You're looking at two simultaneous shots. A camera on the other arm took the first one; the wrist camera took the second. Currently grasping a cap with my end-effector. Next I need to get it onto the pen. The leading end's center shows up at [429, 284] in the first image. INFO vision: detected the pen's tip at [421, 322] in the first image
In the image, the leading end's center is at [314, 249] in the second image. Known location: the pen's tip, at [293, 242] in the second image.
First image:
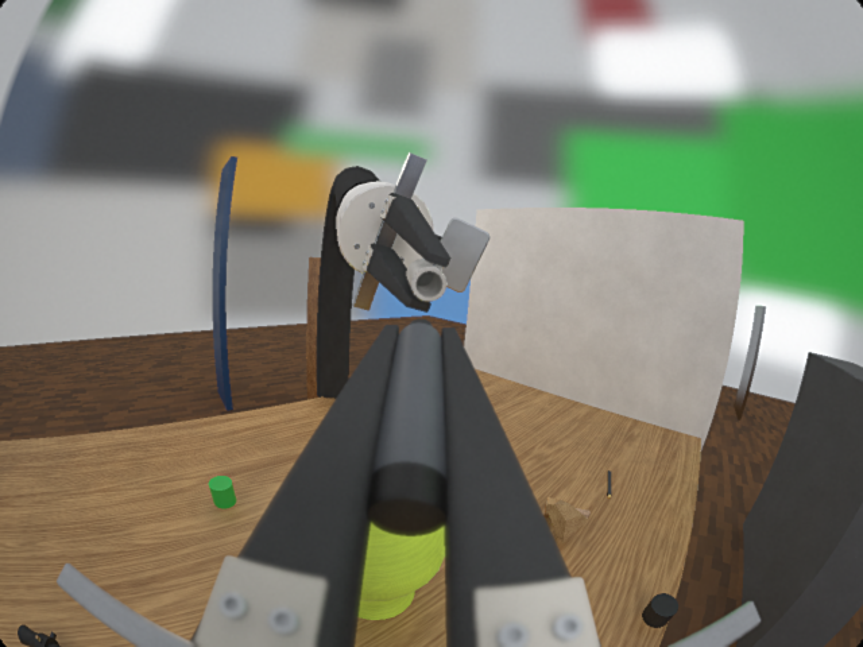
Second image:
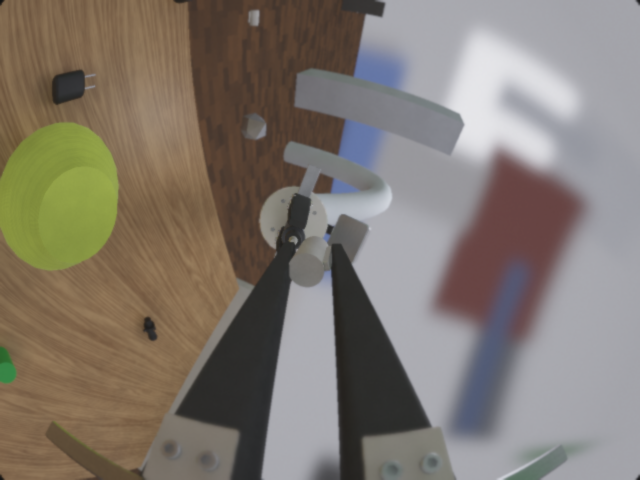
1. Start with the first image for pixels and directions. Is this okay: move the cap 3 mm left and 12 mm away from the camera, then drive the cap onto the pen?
No. Tilt the cap's tail end 8 degrees right and 9 degrees toward the camera, pivoting on its leading end. Then make that move, and slide it straight on.
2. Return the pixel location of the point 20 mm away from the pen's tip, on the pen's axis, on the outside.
[422, 304]
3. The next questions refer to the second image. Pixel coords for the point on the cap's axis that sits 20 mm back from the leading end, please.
[309, 262]
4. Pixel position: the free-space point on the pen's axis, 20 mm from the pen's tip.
[292, 249]
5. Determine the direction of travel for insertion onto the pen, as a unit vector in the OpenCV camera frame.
[-0.09, -0.17, 0.98]
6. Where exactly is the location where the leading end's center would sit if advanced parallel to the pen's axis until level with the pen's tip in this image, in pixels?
[313, 244]
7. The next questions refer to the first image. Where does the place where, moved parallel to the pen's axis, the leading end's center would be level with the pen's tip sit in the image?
[428, 296]
